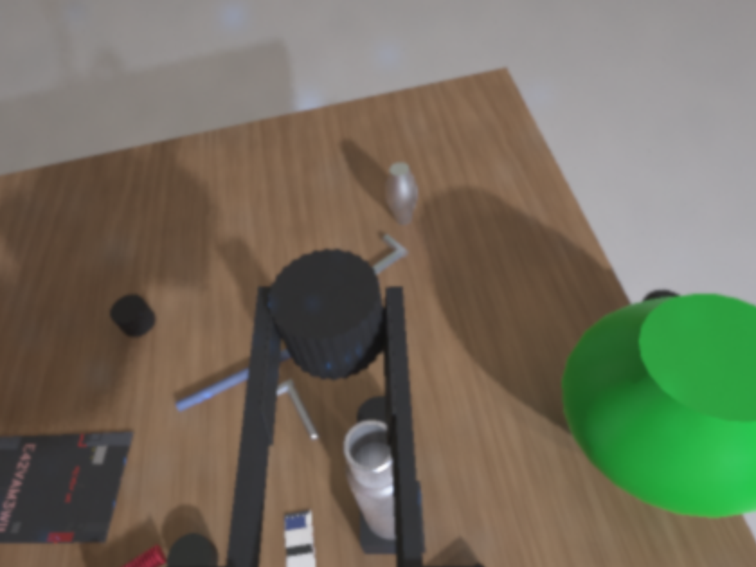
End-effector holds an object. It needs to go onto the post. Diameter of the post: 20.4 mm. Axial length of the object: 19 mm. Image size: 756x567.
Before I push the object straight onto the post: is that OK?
Yes. It's lined up and straight, so push it straight on.
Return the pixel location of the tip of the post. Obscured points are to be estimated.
[370, 445]
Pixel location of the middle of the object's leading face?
[336, 335]
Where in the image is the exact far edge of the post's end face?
[363, 422]
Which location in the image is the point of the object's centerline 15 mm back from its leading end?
[326, 301]
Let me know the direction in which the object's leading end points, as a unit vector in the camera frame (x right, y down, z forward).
[0.15, 0.54, 0.83]
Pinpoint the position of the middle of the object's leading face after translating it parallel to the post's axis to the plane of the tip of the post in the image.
[370, 445]
